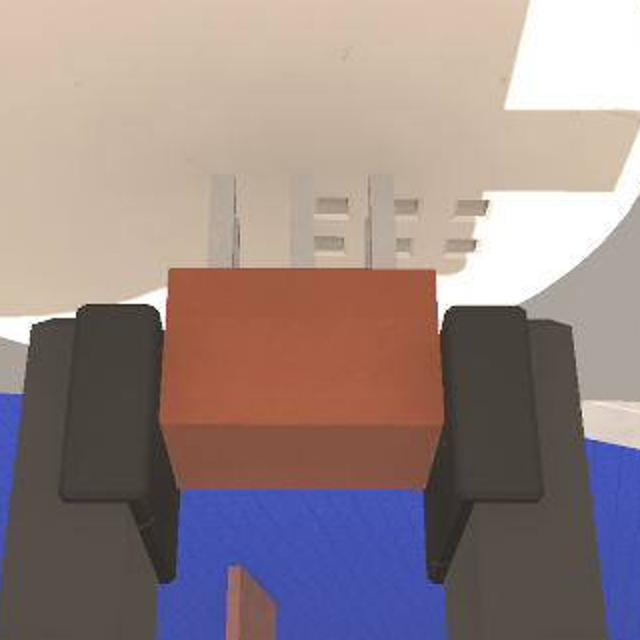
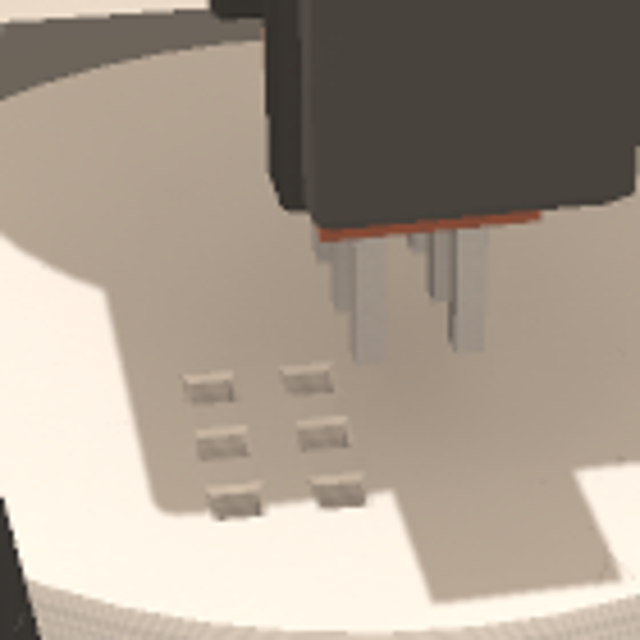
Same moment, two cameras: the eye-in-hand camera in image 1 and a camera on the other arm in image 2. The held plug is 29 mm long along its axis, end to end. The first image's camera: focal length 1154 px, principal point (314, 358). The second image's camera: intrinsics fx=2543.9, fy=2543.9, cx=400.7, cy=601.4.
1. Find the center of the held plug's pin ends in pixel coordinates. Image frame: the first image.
(302, 203)

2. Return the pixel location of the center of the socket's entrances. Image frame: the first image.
(398, 229)

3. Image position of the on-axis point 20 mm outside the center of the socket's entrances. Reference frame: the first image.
(405, 384)

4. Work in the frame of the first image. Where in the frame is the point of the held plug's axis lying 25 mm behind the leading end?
(301, 421)

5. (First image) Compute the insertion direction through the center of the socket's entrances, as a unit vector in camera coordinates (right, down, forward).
[0.00, -0.89, 0.45]

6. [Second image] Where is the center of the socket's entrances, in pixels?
(274, 438)

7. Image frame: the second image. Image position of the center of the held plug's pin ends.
(396, 299)

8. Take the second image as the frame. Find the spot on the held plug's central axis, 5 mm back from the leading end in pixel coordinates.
(396, 245)

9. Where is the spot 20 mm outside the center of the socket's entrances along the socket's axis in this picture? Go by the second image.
(268, 213)

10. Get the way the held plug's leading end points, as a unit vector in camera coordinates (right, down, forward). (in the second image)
[-0.01, 0.79, 0.61]

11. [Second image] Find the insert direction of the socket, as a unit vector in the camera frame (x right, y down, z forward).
[-0.01, 0.79, 0.61]

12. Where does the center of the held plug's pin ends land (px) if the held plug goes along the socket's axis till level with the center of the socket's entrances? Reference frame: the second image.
(396, 348)

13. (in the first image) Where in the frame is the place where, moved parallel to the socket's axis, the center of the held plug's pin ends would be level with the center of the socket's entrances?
(302, 166)

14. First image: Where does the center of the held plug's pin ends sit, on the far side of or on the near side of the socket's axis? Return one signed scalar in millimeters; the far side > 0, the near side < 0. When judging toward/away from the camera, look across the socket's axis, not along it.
-13

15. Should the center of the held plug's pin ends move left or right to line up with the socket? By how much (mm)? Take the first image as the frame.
right, 11 mm

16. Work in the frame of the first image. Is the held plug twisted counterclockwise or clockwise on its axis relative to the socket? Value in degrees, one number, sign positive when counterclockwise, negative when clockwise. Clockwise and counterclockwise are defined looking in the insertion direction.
2

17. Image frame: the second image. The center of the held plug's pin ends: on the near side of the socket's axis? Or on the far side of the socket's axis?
far side

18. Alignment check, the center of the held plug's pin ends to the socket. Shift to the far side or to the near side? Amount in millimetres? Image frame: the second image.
near side, 13 mm
